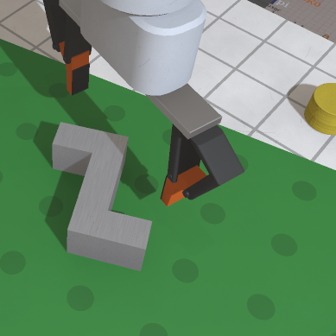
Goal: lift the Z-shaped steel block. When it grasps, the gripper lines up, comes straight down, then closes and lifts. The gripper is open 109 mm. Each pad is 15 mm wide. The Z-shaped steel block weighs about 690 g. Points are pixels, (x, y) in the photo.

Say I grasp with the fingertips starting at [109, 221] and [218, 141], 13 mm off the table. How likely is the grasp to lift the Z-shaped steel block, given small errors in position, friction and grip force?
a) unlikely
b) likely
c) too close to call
a
